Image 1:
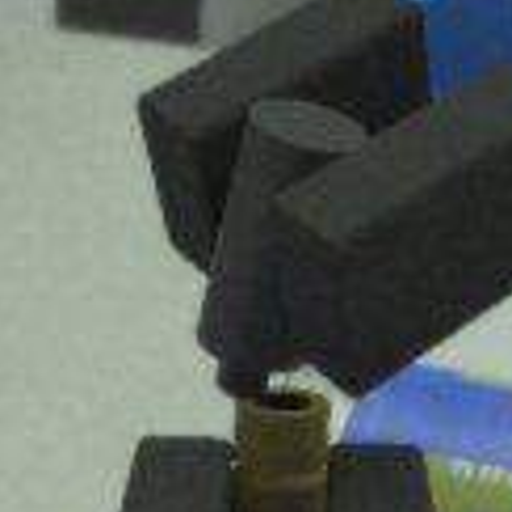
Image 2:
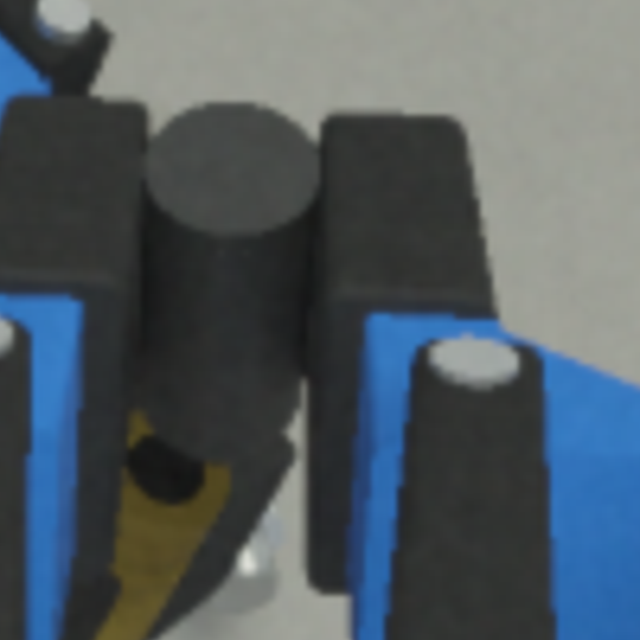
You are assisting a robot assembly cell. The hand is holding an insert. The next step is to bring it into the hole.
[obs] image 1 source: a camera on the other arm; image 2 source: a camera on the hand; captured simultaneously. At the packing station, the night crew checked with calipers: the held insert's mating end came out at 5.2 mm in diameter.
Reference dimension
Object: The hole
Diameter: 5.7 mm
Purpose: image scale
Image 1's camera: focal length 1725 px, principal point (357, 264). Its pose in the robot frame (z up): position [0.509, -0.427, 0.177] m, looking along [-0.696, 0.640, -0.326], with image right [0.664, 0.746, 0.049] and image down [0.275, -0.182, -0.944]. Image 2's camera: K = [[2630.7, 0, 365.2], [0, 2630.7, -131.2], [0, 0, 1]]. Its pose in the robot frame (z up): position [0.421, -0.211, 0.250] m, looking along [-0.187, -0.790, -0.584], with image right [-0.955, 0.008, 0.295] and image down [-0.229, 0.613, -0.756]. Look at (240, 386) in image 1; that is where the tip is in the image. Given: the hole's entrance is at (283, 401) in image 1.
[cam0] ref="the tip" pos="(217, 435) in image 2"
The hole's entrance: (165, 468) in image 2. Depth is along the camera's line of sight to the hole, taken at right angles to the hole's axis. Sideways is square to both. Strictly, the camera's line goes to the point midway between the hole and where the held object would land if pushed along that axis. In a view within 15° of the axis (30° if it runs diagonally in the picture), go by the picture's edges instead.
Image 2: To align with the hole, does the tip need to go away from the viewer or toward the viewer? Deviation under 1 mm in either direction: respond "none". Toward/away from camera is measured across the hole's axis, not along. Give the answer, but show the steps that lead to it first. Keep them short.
Image 2: tip at (217, 435), hole at (165, 468)
Image 1: tip at (240, 386), hole at (283, 401)
Let g be the gap along the axis, d the offset away from image 2's camera, and s the offset to the right in image 2
s ≈ 2.0 mm
In image 2 it looks 3.7 mm out along the axis: 0.62 g + 0.78 d - 0.01 s = 3.7
In image 1 it looks 1.3 mm out along the axis: 0.95 g - 0.1 d + 0.3 s = 1.3
Solving: g = 1.1 mm, d = 3.9 mm
Answer: toward
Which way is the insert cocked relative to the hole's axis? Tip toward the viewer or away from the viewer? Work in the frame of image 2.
away
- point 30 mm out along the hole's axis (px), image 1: (295, 92)
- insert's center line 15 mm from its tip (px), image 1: (276, 250)
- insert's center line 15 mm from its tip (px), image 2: (225, 298)
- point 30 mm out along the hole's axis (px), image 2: (319, 195)
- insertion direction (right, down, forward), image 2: [-0.36, 0.70, 0.62]
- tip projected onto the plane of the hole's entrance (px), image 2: (211, 445)
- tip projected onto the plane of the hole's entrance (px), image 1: (239, 398)
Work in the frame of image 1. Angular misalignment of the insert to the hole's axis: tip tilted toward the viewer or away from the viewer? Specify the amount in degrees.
13 deg away
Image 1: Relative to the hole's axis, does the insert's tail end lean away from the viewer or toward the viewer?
toward
